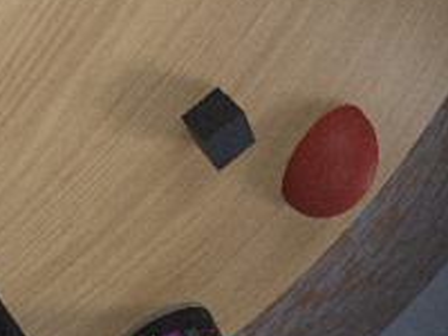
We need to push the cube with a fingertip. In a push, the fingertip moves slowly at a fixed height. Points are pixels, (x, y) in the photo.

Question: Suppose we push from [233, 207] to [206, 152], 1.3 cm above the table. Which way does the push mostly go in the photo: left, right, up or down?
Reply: up

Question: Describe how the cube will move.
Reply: It slides, and turns clockwise by about 40° (seen from above).
